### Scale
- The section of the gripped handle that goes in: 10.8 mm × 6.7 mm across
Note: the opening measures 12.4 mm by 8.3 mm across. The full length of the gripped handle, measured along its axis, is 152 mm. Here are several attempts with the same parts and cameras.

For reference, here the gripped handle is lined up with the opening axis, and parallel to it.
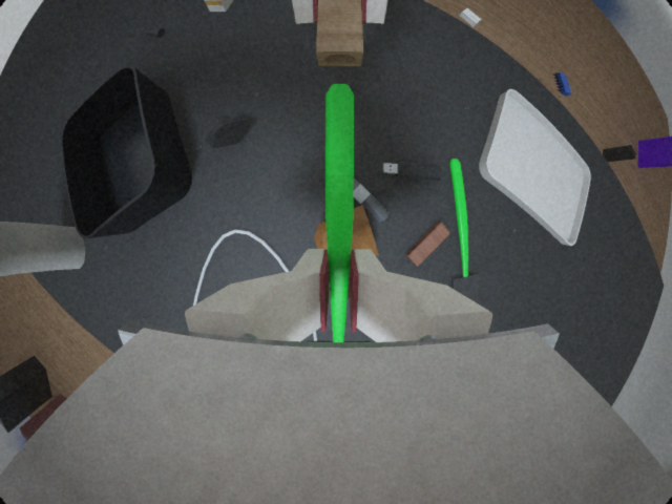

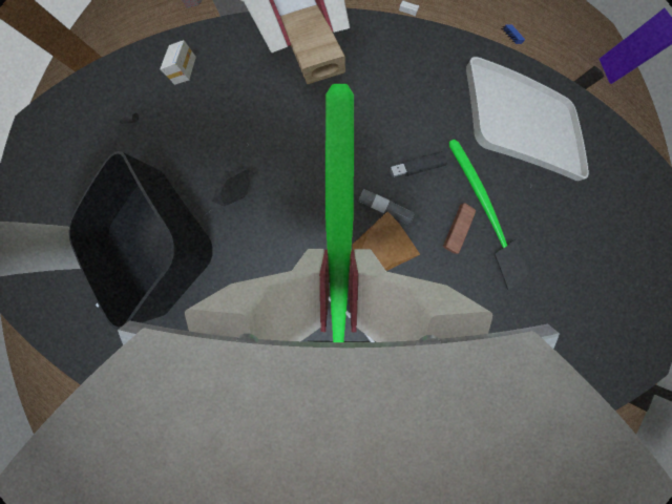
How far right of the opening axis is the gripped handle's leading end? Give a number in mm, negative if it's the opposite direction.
3.0
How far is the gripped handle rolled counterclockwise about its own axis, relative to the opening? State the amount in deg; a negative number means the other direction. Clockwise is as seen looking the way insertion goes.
0.0
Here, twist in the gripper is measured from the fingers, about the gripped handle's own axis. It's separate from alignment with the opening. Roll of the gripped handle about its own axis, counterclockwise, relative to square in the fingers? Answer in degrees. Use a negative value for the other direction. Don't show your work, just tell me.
0.0
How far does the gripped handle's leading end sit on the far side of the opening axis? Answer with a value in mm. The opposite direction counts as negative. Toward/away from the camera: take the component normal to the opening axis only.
-3.7
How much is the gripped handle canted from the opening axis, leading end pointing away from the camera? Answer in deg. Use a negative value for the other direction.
-4.9
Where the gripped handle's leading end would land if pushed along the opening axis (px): (329, 63)

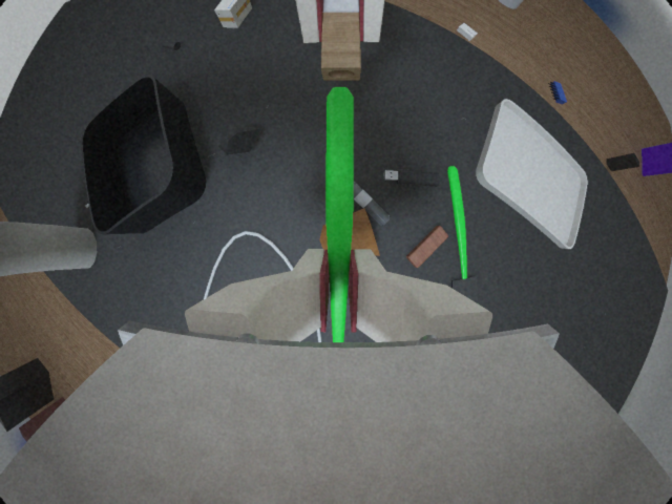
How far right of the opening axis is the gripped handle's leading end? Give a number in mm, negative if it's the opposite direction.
-0.5
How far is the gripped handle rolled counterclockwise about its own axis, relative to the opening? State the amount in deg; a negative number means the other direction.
-1.6
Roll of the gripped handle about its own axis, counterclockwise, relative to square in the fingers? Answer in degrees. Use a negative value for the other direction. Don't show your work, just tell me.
0.0
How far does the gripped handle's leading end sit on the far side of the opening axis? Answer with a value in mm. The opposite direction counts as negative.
-13.7
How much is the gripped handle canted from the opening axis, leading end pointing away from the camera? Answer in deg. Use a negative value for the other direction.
0.0
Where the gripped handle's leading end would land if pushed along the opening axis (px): (340, 60)

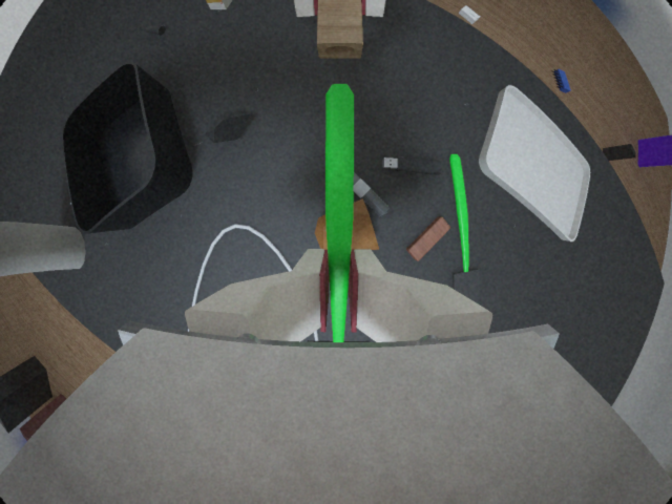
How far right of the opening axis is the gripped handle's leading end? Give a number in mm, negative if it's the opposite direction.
-0.1
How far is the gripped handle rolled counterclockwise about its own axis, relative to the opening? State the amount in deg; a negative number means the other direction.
0.0
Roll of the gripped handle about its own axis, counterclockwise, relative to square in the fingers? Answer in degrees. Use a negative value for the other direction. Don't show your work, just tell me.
0.0
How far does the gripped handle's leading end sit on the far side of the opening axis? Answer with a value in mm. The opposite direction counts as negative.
-0.7
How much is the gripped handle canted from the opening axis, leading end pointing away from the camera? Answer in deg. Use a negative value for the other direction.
0.0
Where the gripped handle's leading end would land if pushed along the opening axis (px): (339, 50)

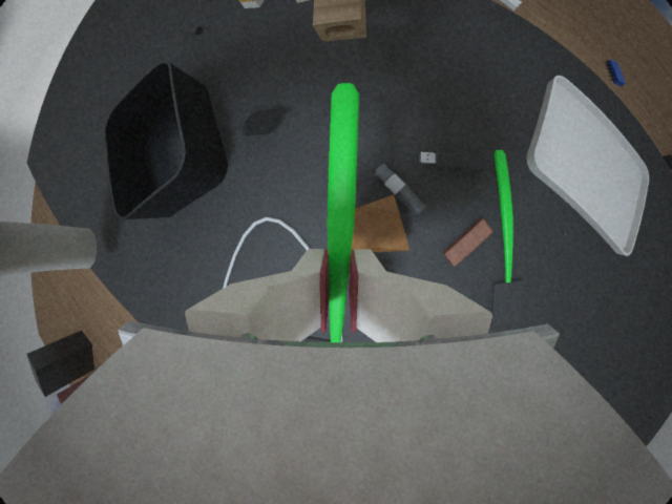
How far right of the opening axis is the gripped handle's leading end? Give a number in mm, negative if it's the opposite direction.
1.9
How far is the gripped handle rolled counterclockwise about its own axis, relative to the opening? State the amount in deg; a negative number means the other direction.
-0.5
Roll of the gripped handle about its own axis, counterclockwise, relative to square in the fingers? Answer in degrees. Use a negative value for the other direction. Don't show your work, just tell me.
12.6
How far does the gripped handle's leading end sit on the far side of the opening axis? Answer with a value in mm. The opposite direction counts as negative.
8.3
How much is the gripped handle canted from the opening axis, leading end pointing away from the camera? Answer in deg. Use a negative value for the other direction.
-0.6
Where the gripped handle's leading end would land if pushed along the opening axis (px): (345, 41)

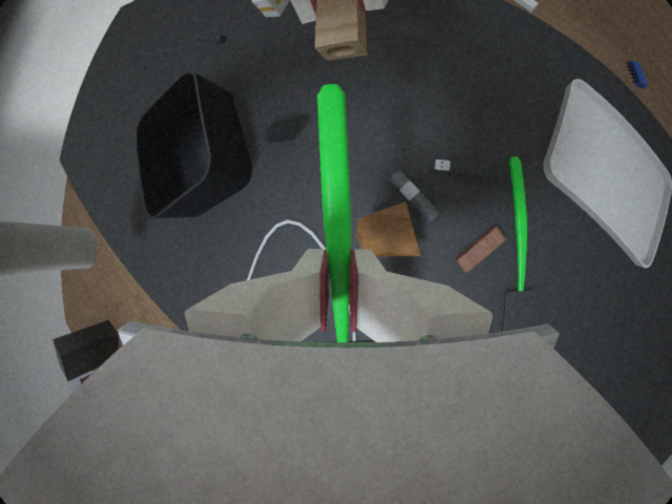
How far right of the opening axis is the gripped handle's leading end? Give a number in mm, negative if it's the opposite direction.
-4.3
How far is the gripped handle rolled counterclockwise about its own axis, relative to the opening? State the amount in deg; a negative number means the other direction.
-20.3
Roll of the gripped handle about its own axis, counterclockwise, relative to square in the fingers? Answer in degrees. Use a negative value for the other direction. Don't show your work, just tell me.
-0.2
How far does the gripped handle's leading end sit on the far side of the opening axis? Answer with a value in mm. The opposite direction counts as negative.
0.8
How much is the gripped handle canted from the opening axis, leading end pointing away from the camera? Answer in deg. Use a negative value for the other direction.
0.5
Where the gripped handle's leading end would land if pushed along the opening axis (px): (331, 51)

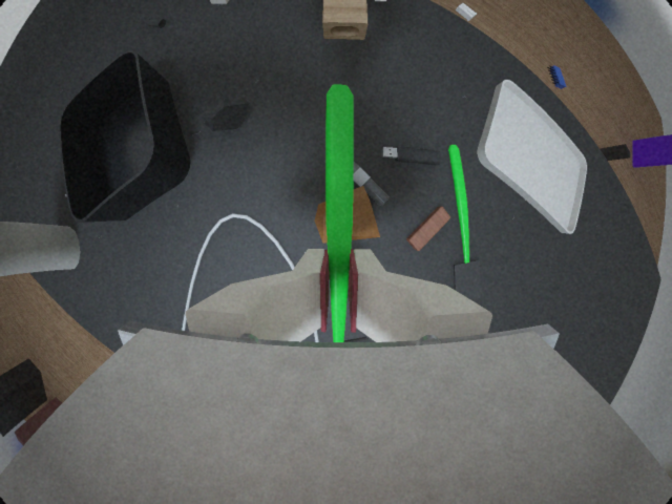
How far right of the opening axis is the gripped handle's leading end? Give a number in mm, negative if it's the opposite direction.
-2.1
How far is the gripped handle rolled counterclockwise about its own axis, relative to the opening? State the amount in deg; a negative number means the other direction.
-16.3
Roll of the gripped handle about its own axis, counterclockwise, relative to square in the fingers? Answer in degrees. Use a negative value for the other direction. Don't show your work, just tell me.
-17.4
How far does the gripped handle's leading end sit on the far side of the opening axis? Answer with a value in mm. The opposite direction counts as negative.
0.8
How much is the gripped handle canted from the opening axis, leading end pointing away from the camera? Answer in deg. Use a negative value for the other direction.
0.0
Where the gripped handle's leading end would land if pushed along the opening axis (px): (339, 32)

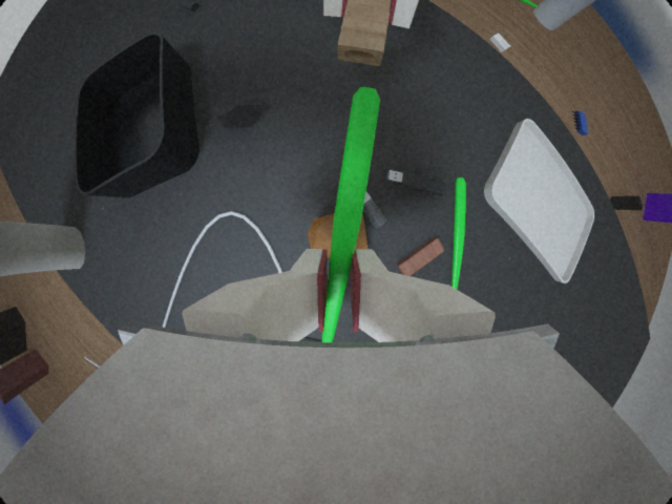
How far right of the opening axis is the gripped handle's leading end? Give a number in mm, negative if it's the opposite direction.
5.6
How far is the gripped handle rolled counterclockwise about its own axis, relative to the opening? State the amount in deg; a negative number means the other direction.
4.2
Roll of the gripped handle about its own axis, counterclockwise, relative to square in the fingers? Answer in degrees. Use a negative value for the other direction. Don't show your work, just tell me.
5.5
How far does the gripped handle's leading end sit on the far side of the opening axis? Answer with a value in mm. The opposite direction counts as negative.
1.8
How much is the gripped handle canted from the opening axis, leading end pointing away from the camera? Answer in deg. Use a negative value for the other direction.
0.3
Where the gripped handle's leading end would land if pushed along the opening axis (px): (372, 60)
